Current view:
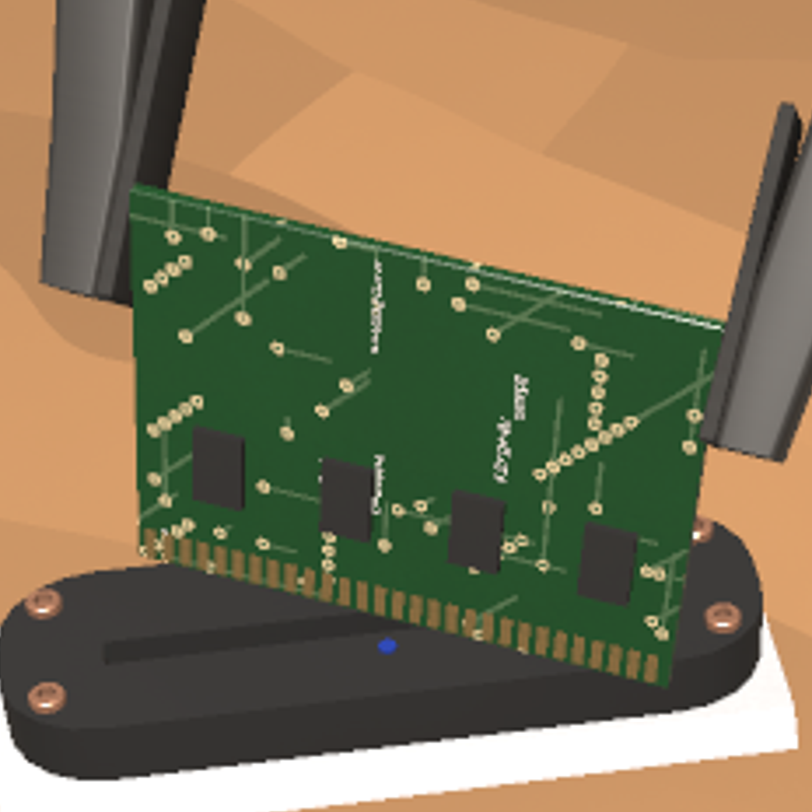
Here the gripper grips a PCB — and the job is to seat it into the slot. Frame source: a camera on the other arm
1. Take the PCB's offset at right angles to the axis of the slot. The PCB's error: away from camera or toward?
Toward the camera.
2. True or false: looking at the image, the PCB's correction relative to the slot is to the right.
False
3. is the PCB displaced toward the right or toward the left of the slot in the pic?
toward the right
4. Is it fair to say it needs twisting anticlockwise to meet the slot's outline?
Yes
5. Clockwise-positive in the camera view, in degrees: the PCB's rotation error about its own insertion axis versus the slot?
25°
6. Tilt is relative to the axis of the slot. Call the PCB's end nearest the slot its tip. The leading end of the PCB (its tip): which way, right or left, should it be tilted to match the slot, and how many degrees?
Right, 7°
